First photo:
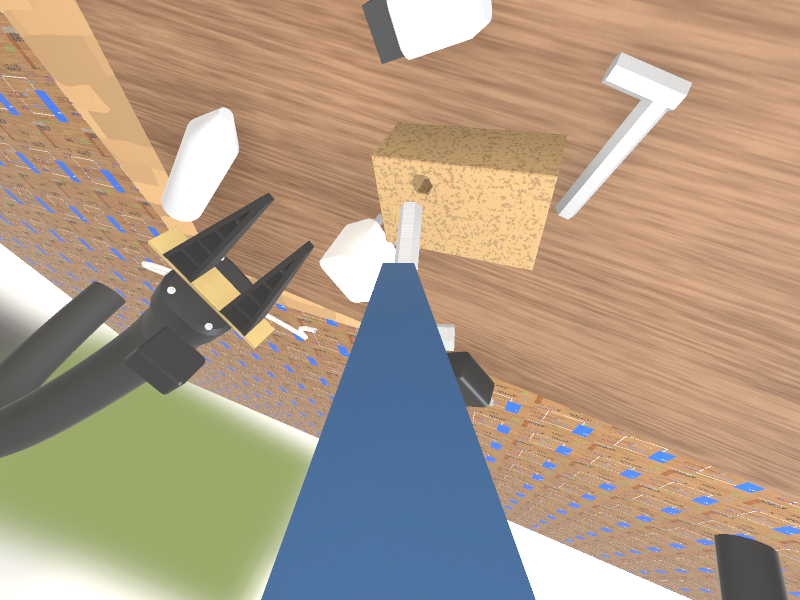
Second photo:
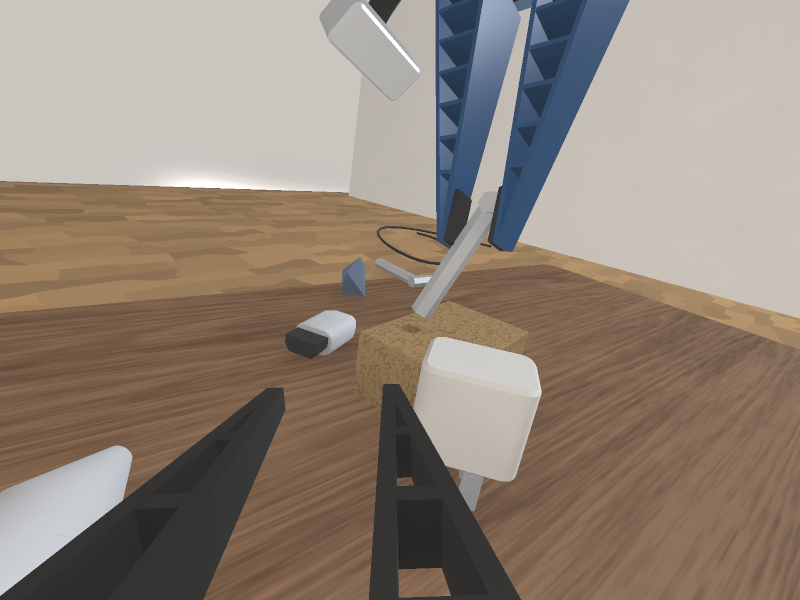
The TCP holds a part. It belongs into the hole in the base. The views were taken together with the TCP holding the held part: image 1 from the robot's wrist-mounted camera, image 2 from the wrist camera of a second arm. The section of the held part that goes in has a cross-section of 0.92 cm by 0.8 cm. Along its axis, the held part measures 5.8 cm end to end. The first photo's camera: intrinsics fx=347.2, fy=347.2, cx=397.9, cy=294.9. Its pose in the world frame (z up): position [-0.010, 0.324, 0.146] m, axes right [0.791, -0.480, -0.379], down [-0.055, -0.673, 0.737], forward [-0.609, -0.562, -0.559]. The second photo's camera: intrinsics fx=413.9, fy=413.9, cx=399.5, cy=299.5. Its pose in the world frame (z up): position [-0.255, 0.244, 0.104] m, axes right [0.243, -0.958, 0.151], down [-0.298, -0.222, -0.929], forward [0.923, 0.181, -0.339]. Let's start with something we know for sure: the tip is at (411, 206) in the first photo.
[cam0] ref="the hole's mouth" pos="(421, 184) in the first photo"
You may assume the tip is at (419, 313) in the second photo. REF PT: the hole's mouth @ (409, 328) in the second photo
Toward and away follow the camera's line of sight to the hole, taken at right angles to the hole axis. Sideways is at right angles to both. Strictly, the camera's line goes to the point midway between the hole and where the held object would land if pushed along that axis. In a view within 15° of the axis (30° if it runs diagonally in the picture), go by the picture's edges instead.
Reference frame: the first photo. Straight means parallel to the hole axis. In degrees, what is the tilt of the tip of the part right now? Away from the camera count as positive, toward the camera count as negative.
-8°
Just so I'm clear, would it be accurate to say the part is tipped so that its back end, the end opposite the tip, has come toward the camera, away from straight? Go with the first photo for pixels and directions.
No
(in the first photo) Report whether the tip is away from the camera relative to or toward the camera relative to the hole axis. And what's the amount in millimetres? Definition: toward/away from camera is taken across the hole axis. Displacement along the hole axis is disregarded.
Away, 4 mm
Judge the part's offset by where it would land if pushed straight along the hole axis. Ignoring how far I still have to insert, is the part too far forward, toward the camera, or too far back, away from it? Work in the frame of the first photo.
It's too far back.
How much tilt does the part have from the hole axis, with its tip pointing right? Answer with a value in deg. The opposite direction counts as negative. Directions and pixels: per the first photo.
-21
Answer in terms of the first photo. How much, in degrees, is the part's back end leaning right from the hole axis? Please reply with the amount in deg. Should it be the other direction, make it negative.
21
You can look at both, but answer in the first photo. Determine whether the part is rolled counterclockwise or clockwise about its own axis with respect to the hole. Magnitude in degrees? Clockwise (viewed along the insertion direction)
0 deg
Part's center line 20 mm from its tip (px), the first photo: (407, 250)
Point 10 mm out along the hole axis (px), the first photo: (412, 199)
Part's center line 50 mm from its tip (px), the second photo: (487, 213)
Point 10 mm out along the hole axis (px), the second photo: (413, 307)
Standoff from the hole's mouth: 9 mm
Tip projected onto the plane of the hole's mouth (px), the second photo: (416, 332)
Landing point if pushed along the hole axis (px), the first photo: (419, 194)
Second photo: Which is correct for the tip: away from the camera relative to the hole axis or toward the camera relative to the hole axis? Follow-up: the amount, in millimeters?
Toward, 3 mm
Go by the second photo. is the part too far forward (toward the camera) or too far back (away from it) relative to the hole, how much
too far forward, 3 mm
